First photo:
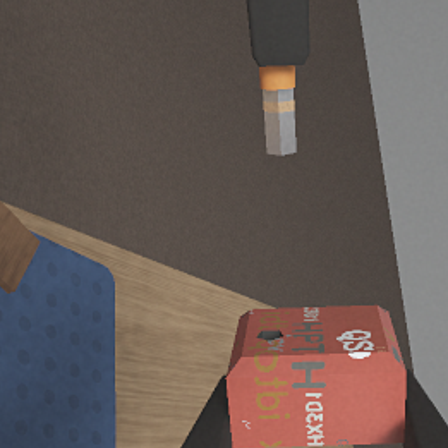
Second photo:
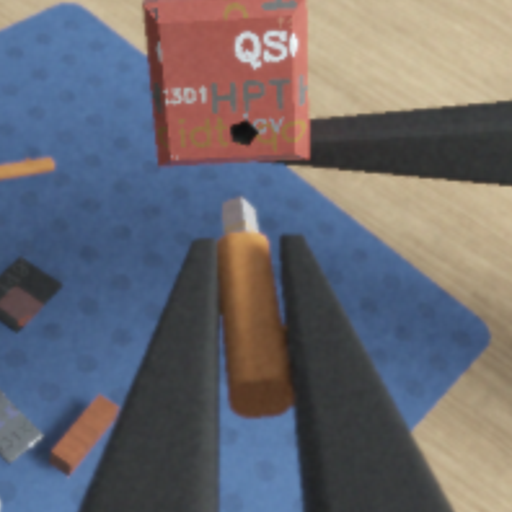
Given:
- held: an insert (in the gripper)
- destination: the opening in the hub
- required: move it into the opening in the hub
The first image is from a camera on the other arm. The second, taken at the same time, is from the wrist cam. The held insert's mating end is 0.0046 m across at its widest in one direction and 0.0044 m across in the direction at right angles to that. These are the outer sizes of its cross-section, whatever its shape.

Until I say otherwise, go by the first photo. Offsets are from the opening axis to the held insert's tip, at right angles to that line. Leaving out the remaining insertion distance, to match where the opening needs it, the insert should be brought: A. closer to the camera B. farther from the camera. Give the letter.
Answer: A
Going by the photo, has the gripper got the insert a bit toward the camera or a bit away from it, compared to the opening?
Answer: A bit away from the camera, 1.3 mm.
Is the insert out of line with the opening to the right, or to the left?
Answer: right
